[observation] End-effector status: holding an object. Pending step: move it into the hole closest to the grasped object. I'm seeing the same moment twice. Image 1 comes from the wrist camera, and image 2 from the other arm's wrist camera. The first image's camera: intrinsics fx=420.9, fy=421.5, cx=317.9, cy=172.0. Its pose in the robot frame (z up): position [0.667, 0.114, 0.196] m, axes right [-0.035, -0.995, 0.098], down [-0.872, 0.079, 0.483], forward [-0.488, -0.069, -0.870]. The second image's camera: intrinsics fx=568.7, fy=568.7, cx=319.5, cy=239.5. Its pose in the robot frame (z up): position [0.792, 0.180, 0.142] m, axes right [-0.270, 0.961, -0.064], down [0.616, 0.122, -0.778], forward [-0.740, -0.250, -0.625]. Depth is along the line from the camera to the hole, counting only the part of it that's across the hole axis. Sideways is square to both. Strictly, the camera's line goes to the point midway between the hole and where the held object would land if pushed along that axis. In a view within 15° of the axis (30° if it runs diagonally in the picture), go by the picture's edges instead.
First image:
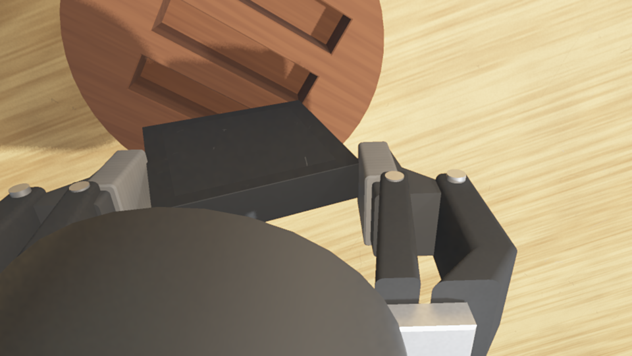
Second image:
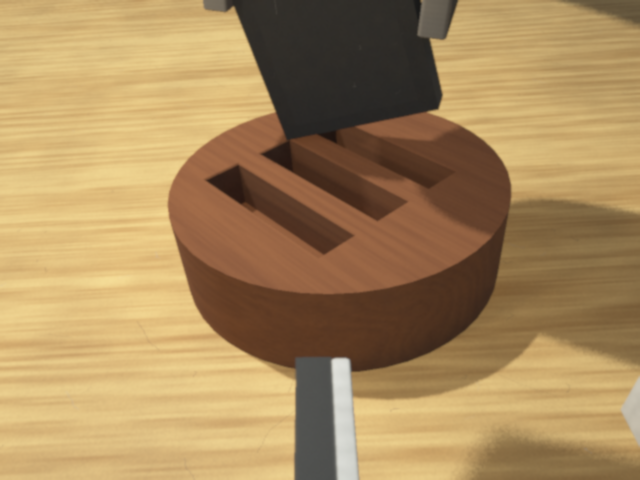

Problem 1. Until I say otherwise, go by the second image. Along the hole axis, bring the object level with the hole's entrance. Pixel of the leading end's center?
(362, 141)
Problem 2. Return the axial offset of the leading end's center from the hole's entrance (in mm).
9.6
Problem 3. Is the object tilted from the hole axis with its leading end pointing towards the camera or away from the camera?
towards
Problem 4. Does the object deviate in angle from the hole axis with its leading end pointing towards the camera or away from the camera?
towards
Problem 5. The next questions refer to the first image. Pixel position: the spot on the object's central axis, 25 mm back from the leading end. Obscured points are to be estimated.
(242, 156)
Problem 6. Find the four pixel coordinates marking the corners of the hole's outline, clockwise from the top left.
(141, 55), (288, 127), (271, 156), (127, 89)
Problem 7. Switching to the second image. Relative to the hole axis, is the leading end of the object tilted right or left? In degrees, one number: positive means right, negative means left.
16
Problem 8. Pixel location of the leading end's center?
(362, 118)
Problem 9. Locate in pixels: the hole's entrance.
(377, 148)
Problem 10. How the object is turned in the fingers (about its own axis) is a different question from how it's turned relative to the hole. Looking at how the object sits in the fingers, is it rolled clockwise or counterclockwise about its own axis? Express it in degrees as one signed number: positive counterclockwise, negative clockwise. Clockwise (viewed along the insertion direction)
-1
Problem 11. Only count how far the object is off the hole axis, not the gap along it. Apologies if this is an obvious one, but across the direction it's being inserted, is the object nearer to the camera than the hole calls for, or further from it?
further
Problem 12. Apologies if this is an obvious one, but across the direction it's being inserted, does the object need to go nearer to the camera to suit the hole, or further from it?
nearer
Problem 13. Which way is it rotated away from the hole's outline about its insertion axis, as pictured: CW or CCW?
CCW
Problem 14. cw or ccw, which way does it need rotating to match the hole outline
cw
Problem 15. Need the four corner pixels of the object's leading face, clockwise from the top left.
(296, 126), (443, 95), (439, 109), (286, 140)
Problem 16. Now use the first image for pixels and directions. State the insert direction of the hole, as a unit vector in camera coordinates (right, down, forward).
[-0.10, -0.48, 0.87]
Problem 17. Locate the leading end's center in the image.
(227, 127)
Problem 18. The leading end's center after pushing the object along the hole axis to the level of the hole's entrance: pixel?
(229, 118)
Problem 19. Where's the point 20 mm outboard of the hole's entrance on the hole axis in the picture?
(204, 129)
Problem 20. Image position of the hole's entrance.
(211, 109)
